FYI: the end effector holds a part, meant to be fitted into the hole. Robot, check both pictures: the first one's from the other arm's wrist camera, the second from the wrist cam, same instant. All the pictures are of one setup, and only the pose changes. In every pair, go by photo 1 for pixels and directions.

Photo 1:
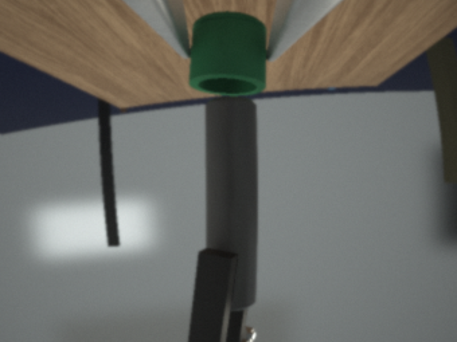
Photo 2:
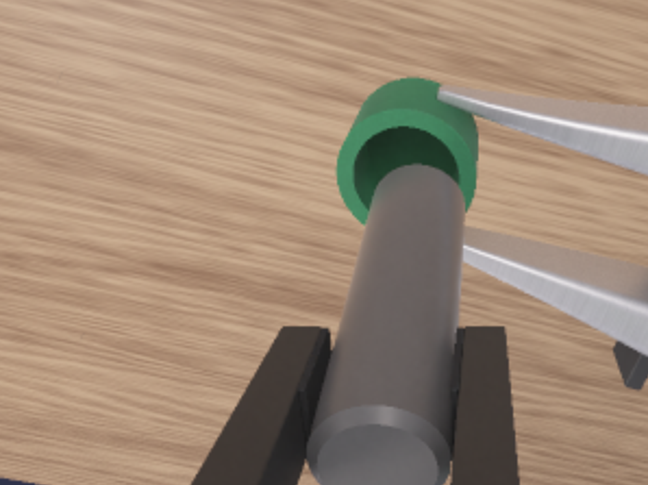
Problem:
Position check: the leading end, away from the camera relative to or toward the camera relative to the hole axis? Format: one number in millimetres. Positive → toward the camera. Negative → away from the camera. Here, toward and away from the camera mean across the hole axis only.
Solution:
4.8
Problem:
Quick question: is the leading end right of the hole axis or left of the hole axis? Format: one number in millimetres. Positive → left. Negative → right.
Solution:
-2.0
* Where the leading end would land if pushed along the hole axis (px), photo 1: (231, 83)
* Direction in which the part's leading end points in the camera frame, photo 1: [0.00, -1.00, 0.04]

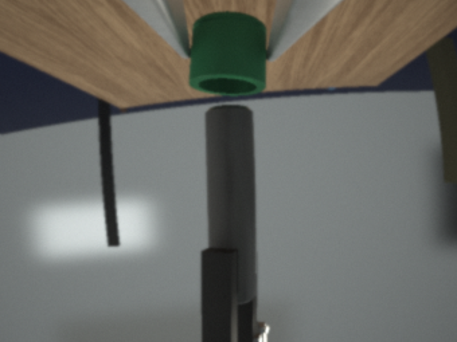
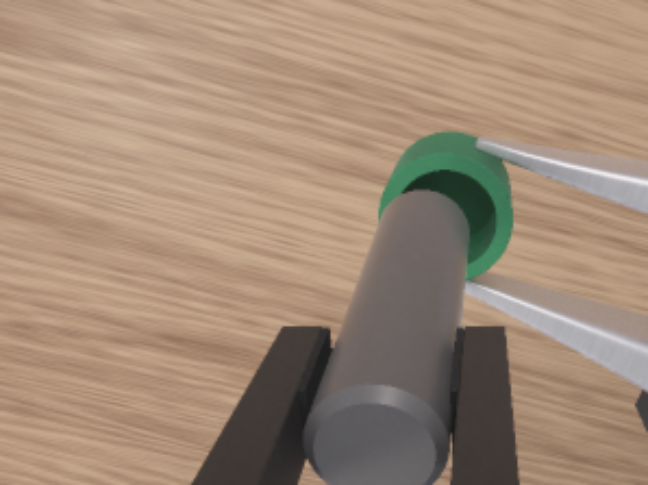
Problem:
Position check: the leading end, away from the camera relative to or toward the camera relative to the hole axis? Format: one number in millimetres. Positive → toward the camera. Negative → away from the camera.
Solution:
-4.6
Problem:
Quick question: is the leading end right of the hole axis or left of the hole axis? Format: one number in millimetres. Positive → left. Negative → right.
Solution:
-1.3
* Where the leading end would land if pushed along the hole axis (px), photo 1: (229, 89)
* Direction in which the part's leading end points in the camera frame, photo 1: [-0.02, -1.00, 0.03]

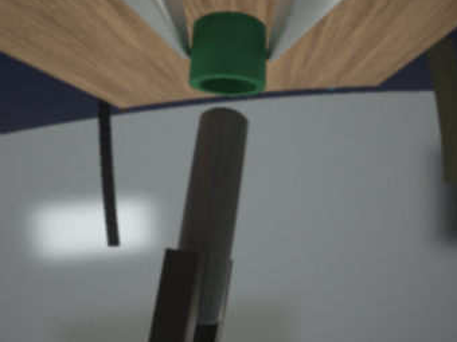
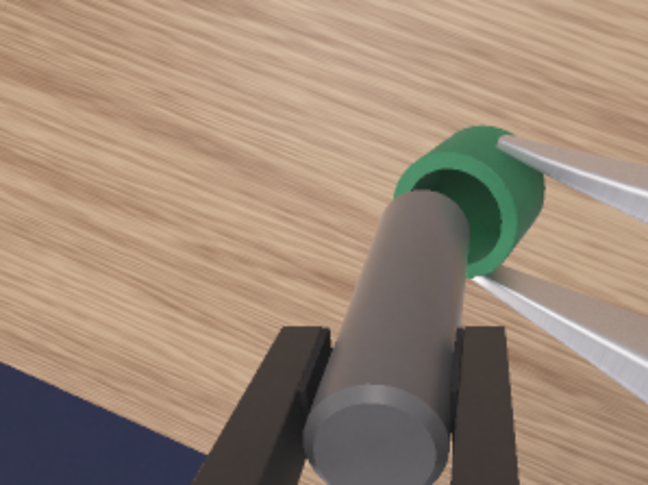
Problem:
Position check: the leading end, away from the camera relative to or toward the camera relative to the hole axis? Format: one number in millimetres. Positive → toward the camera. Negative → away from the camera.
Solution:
-2.9
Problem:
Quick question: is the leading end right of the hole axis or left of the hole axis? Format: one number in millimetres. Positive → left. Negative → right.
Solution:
0.4
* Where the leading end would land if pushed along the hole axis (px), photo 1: (226, 88)
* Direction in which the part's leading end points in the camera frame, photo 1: [0.16, -0.95, 0.28]

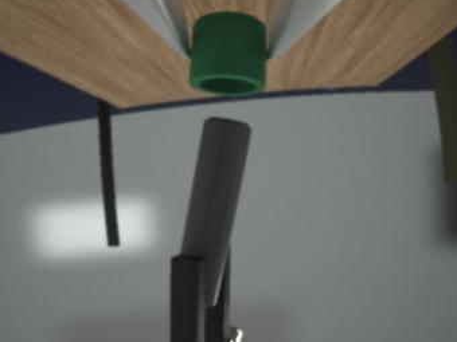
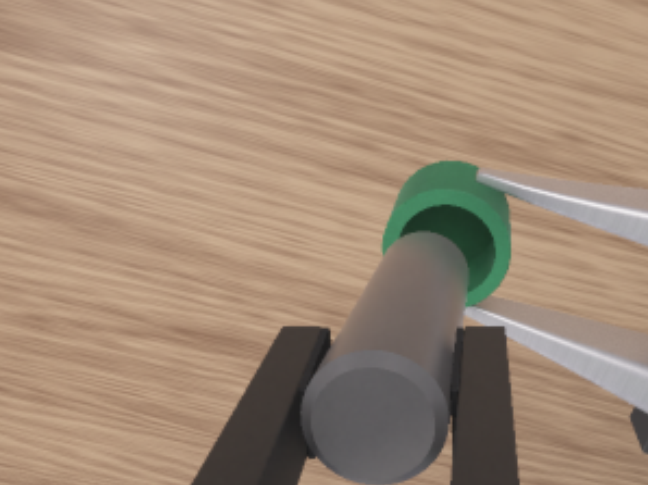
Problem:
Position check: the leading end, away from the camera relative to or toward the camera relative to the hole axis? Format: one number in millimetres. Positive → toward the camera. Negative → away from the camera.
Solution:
-4.3
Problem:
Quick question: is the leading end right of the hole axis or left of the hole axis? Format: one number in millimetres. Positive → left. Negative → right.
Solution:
-1.5
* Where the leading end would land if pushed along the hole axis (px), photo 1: (230, 89)
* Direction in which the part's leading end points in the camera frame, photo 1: [0.18, -0.98, -0.05]

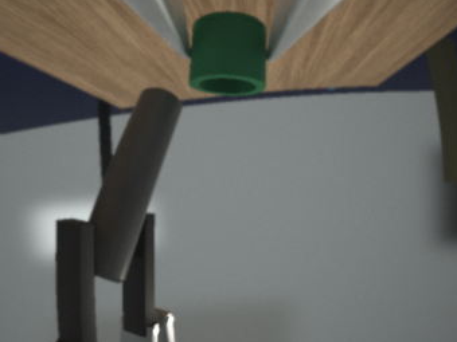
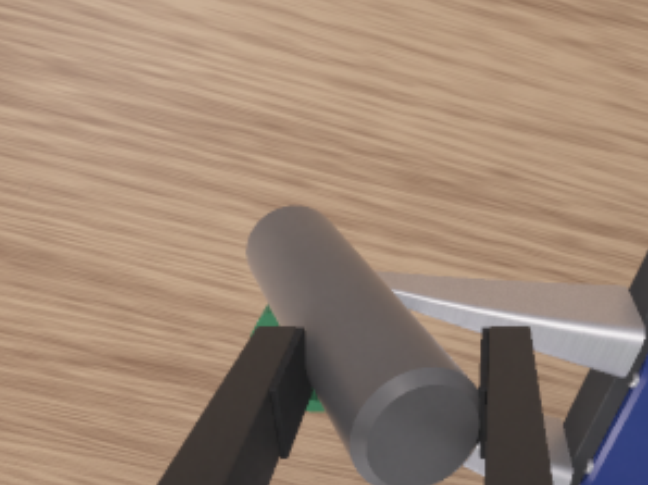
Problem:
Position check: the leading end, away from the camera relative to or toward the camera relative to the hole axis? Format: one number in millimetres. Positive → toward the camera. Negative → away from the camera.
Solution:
-16.0
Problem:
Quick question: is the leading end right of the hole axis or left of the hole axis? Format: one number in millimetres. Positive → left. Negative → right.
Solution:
30.7
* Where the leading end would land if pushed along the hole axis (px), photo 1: (163, 90)
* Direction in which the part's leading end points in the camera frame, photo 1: [0.25, -0.88, 0.39]
